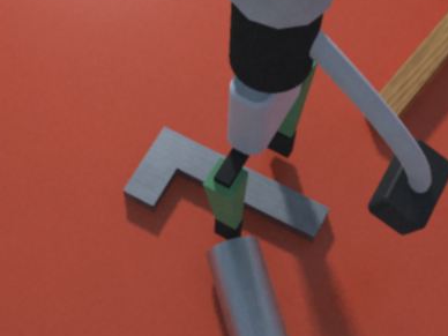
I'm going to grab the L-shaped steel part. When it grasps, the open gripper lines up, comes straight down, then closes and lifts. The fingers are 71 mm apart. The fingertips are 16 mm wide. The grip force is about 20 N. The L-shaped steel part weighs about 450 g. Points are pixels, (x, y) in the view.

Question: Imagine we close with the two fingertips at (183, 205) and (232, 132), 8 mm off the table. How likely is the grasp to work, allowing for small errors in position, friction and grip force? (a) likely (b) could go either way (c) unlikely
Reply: a
